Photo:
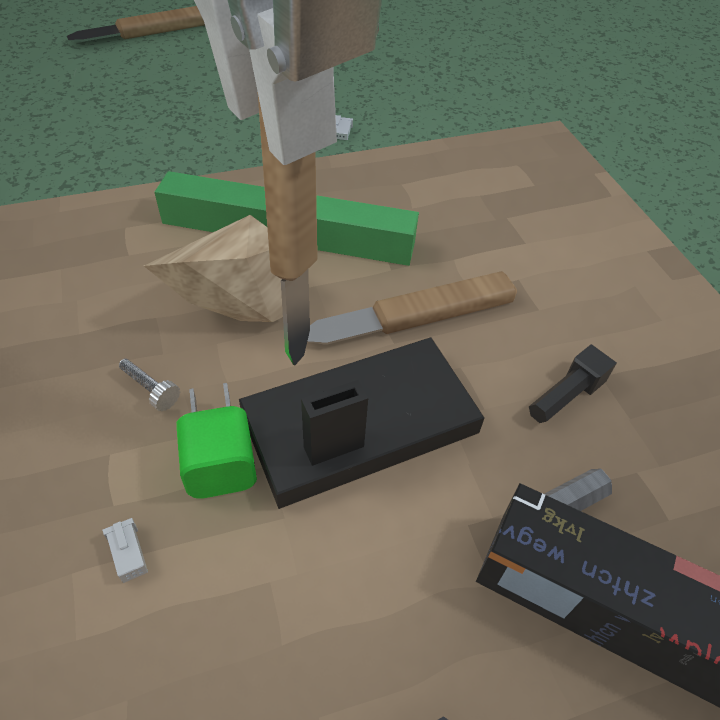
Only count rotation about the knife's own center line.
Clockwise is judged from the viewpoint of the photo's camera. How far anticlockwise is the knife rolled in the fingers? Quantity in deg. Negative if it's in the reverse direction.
+30
